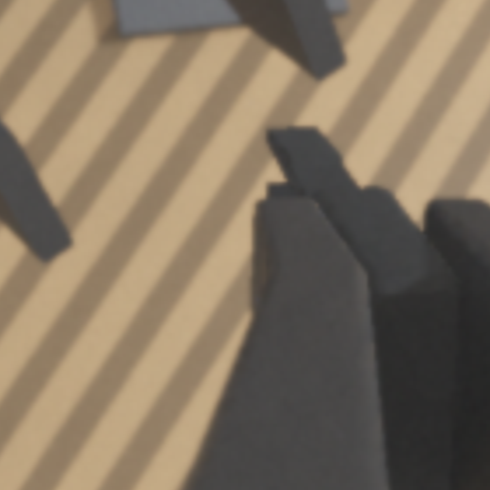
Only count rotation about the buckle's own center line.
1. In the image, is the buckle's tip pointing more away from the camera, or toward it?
away
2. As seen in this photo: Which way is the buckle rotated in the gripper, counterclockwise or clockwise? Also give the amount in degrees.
counterclockwise, 2°
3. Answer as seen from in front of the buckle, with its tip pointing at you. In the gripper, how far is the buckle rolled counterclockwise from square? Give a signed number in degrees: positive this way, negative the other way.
-2
